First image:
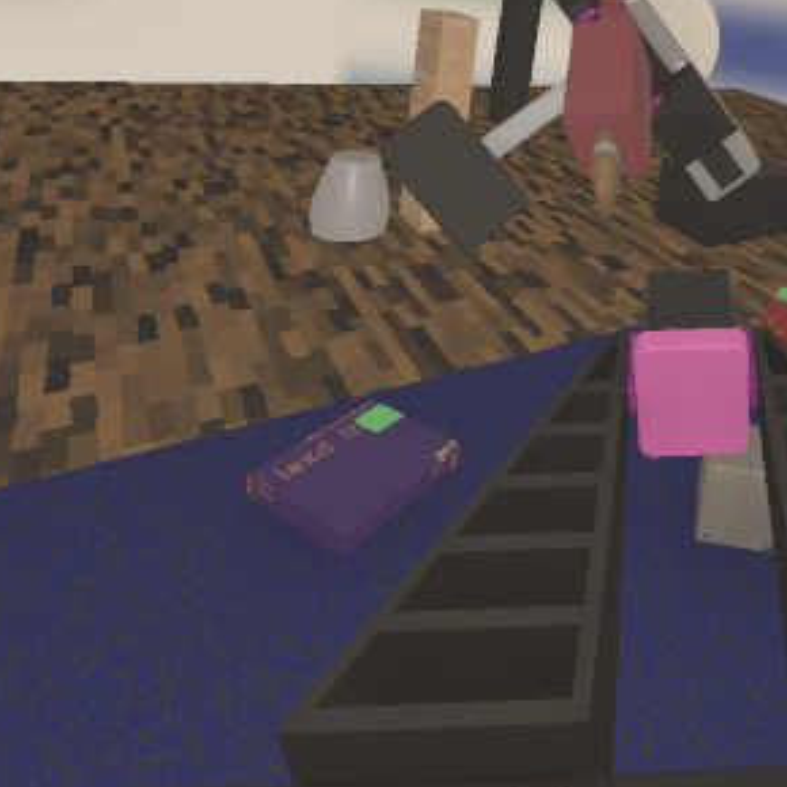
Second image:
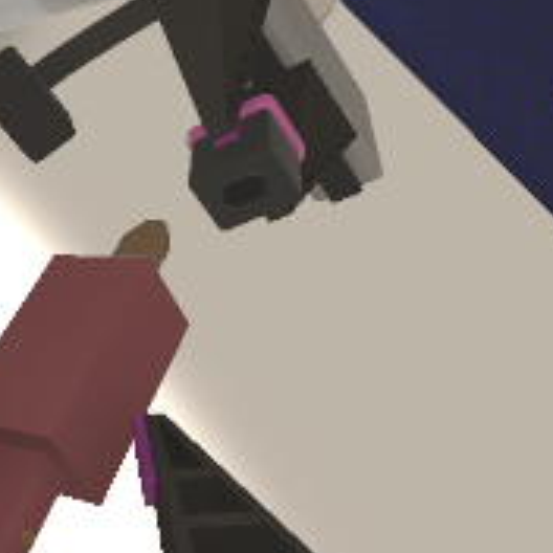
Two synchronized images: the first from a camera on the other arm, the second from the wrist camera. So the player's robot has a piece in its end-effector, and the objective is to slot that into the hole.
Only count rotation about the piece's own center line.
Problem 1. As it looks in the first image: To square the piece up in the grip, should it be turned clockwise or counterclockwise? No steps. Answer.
Counterclockwise

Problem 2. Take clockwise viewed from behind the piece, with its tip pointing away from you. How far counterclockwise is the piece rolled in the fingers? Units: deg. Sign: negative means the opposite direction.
31

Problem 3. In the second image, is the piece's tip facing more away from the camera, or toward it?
Away

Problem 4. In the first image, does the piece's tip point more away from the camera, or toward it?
Toward

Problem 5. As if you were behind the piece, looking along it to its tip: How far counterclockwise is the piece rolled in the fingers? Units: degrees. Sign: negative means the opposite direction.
31

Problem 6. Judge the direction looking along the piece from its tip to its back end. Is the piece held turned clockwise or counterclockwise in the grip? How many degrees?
31° clockwise
